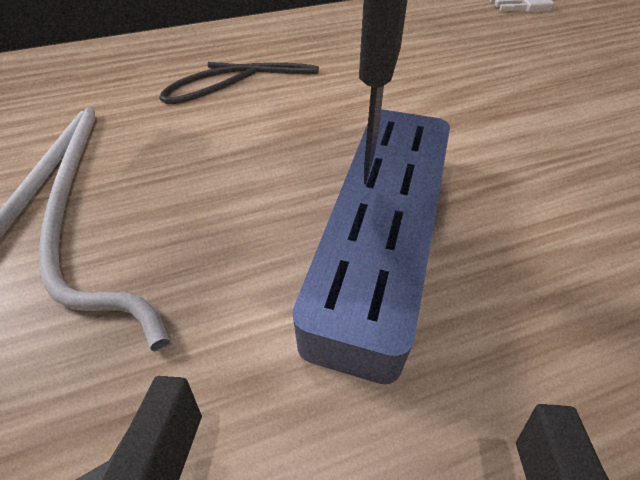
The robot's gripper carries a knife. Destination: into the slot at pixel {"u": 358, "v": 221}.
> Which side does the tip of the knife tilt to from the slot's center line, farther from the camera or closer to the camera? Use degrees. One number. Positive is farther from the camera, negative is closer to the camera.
+1
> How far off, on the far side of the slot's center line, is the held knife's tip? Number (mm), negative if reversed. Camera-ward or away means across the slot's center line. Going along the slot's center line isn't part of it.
+11
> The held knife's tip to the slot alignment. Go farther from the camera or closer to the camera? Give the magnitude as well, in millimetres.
Closer, 11 mm
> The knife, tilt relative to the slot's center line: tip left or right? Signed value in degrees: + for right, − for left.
0
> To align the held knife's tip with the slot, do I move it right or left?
Left
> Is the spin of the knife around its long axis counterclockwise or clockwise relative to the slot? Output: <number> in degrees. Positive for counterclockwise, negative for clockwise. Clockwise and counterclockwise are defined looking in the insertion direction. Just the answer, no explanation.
+2
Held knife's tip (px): [369, 168]
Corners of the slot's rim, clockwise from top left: [360, 202], [368, 204], [356, 241], [347, 239]
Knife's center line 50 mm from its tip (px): [385, 10]
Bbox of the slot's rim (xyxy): [347, 202, 368, 241]
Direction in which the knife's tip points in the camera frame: [0.02, 0.62, 0.79]
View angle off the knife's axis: 49 degrees
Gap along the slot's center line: 15 mm
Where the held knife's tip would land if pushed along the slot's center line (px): [365, 200]
